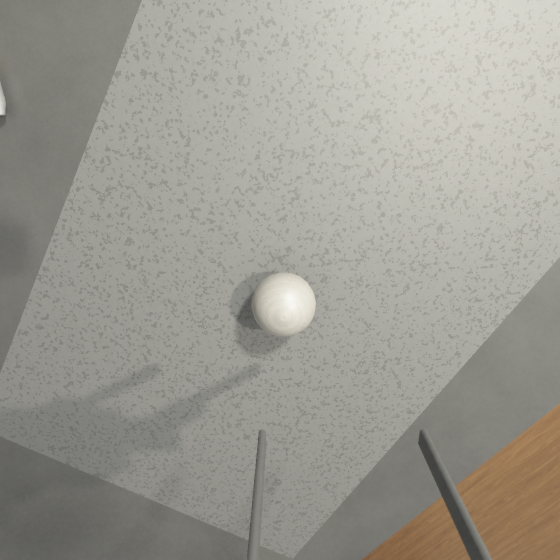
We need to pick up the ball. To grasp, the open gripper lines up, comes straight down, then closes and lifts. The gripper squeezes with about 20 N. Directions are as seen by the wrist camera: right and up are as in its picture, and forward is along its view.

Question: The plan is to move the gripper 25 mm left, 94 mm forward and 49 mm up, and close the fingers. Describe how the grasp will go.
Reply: It's held firmly, and lifts cleanly.

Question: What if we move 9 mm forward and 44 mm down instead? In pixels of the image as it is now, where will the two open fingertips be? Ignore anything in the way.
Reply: (266, 525) and (411, 525)

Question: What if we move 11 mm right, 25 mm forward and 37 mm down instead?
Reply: (289, 490) and (421, 490)

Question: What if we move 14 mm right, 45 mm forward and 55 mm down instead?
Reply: (293, 502) and (412, 502)

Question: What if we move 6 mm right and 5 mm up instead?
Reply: (280, 426) and (433, 426)
